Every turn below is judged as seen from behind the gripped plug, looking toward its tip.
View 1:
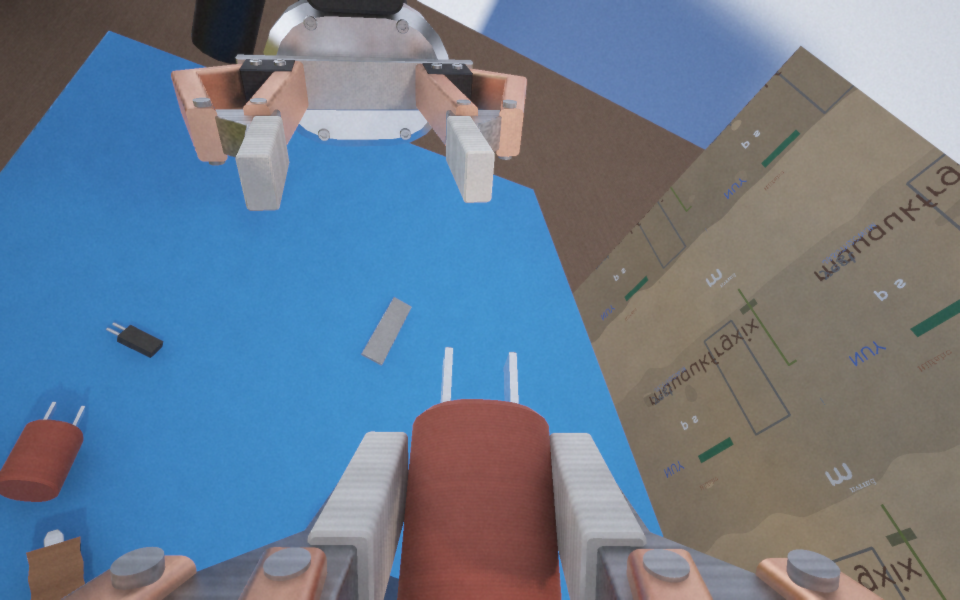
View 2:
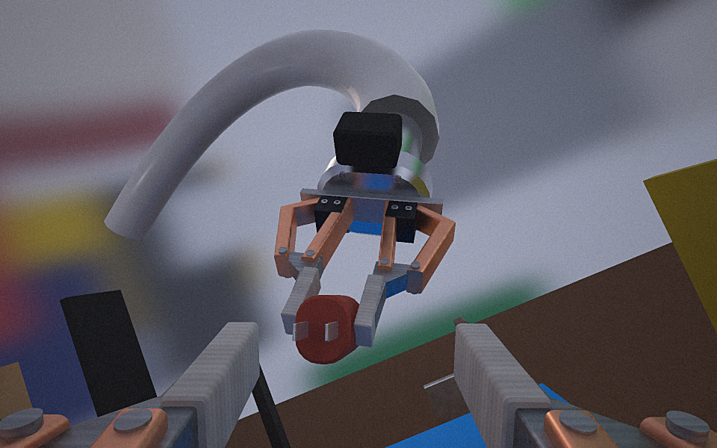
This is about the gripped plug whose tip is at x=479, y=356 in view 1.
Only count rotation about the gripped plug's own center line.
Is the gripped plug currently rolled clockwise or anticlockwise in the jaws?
clockwise
